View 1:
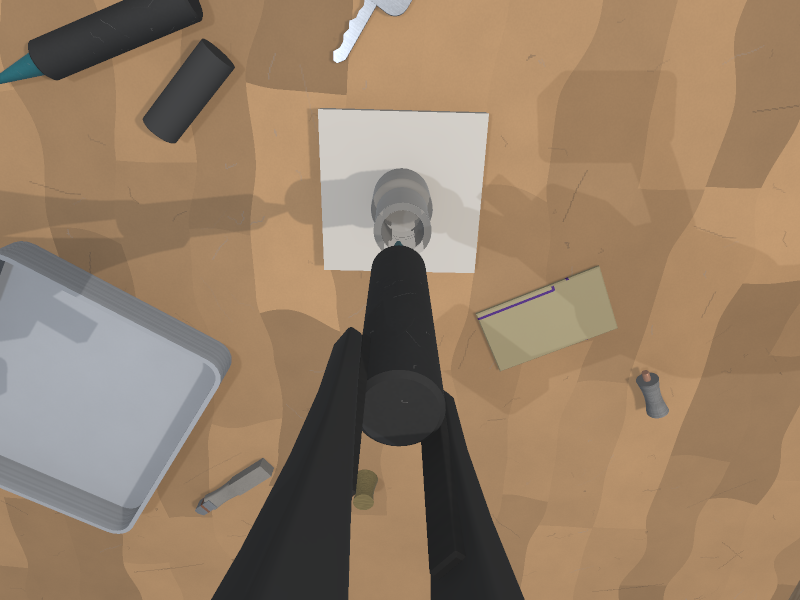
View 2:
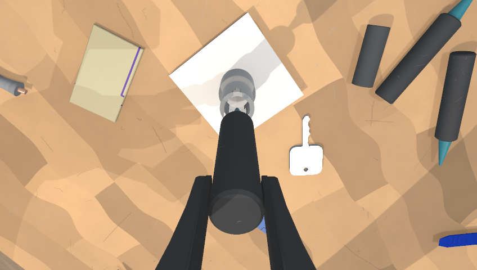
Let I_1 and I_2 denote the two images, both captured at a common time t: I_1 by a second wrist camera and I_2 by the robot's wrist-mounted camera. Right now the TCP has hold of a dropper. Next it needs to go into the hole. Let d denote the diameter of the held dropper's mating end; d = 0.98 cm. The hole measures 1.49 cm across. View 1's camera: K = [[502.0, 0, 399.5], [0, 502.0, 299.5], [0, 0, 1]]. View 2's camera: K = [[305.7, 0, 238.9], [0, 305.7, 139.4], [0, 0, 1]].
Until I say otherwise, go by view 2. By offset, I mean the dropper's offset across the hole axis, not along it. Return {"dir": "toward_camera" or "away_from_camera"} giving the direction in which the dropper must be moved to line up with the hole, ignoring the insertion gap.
{"dir": "away_from_camera"}
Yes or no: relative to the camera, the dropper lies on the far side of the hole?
No
